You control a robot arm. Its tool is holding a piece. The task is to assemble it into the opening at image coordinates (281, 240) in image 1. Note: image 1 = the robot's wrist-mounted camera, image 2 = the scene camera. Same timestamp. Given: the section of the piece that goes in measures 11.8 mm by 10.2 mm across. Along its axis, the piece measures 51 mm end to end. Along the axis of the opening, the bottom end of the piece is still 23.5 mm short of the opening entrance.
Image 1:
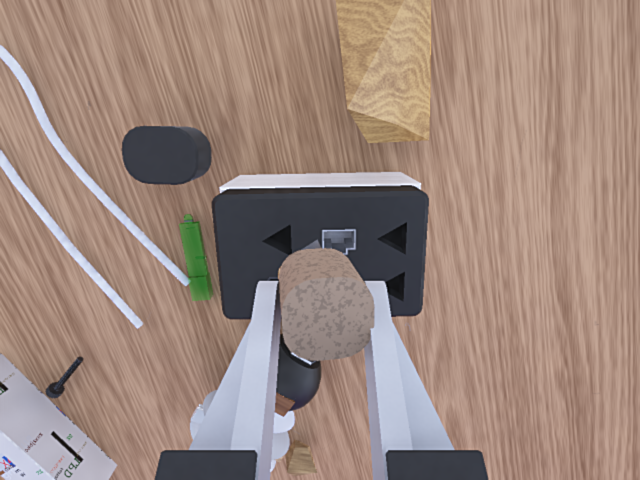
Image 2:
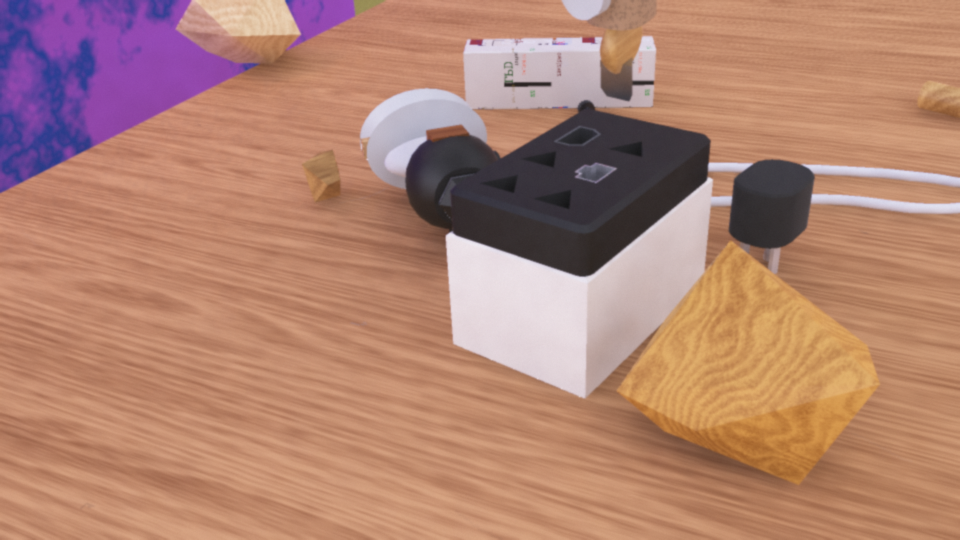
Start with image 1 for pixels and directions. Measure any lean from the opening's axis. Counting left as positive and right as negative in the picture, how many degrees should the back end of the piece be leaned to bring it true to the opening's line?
7°
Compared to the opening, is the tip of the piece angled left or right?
Left.
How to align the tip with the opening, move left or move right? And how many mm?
Left, 10.3 mm
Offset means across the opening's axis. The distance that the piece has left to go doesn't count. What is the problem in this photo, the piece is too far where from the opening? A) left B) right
B
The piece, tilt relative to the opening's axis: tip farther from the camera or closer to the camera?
Farther
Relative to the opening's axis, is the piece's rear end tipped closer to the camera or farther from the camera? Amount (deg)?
Closer, 4°
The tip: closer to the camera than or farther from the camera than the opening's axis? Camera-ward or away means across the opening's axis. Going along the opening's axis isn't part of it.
Closer
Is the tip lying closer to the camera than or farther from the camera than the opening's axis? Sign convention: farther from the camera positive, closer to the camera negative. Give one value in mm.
-4.7
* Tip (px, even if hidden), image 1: [306, 254]
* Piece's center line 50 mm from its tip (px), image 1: [328, 318]
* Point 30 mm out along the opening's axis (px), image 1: [272, 266]
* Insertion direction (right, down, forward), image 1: [0.00, -0.29, 0.96]
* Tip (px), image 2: [621, 95]
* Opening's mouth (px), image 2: [630, 149]
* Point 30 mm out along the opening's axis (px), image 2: [634, 66]
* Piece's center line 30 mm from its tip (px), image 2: [621, 8]
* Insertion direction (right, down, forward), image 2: [0.04, 0.86, 0.51]
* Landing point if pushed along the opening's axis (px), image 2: [619, 161]
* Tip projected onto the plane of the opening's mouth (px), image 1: [308, 235]
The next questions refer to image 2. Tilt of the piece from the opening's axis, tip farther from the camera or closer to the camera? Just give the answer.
Farther
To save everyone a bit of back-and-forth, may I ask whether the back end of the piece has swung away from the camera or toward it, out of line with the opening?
Toward
